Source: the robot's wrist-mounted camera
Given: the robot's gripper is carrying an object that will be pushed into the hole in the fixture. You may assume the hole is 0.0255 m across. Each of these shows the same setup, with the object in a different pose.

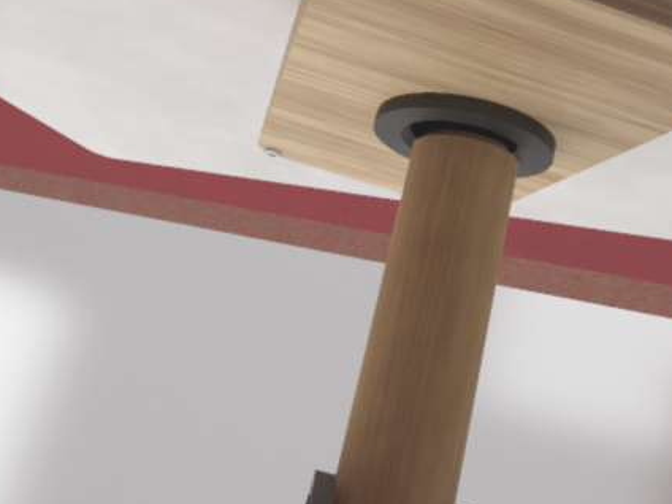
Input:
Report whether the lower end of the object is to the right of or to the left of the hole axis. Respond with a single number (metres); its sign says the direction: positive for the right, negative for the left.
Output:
0.001
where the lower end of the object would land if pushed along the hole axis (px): [467, 144]
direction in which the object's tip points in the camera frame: [0.24, -0.93, 0.29]

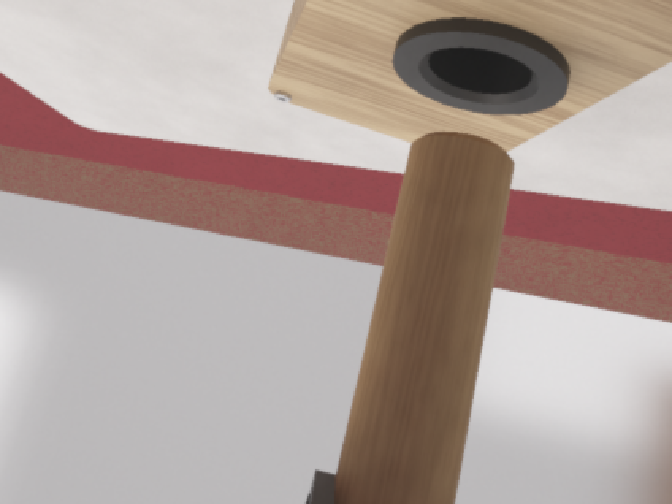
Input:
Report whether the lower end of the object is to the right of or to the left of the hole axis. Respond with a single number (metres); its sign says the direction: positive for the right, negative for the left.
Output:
0.000
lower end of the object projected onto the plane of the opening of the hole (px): [477, 77]
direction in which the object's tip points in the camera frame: [0.23, -0.92, 0.32]

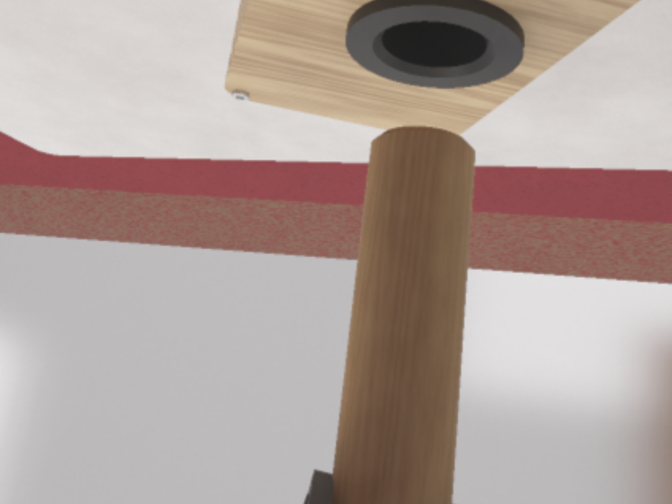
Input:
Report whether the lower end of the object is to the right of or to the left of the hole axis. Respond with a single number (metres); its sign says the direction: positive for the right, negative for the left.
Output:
0.000
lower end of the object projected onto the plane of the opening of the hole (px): [431, 58]
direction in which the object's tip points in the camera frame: [0.11, -0.94, 0.32]

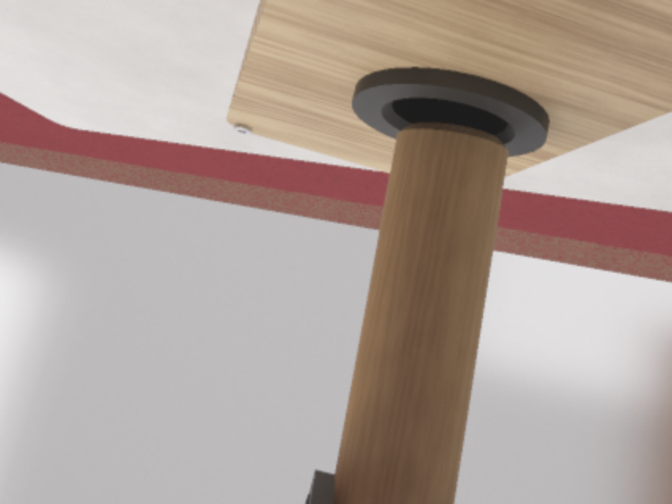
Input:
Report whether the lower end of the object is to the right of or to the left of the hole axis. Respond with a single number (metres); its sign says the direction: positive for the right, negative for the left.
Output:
0.002
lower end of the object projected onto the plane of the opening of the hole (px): [454, 129]
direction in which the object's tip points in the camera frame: [0.19, -0.97, 0.18]

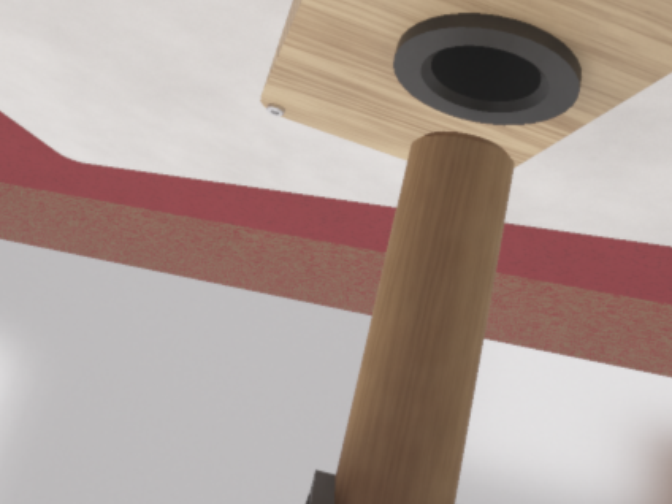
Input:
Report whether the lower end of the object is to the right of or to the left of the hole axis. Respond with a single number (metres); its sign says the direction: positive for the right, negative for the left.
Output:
-0.001
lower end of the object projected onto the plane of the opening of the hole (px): [473, 100]
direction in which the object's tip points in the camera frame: [0.23, -0.92, 0.32]

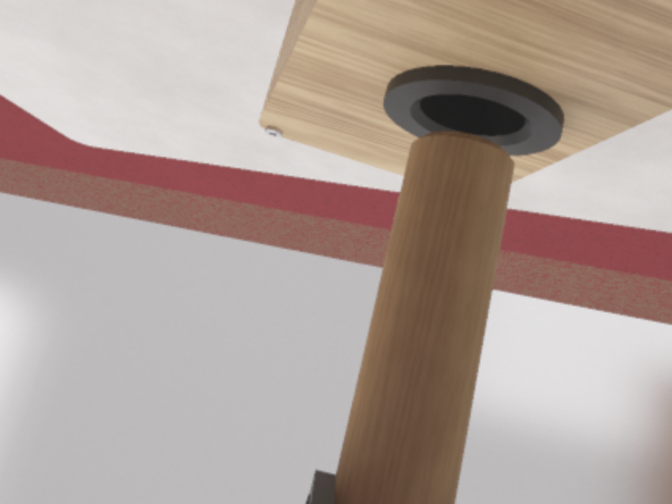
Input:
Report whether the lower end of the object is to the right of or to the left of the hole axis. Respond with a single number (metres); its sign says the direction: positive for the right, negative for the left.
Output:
0.000
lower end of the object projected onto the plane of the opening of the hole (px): [469, 121]
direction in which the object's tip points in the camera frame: [0.23, -0.92, 0.32]

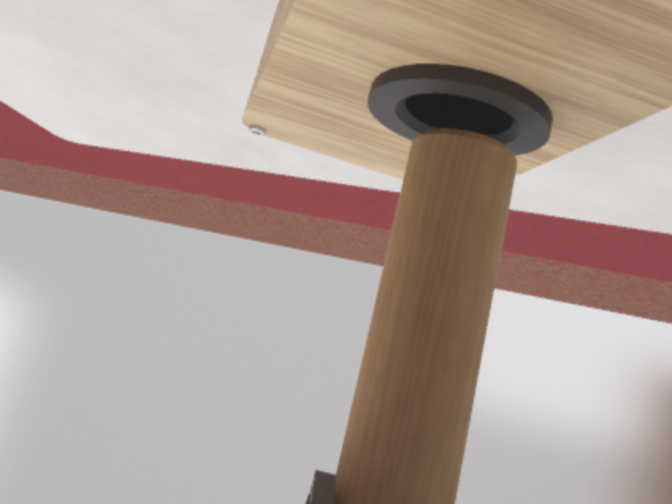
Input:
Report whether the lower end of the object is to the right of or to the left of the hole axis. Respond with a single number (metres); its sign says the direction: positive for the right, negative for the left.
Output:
0.003
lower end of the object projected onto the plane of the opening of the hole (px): [469, 125]
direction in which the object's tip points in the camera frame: [0.23, -0.93, 0.28]

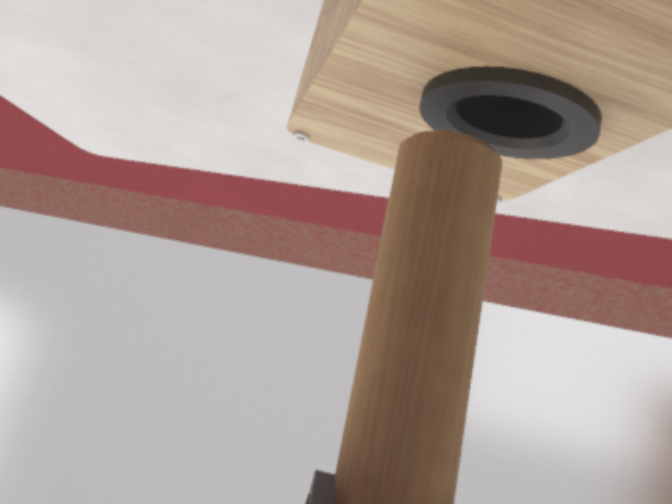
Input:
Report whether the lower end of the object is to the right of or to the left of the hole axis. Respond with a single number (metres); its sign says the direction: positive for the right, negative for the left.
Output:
-0.012
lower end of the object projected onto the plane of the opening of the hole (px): [458, 115]
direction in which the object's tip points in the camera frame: [0.20, -0.92, 0.33]
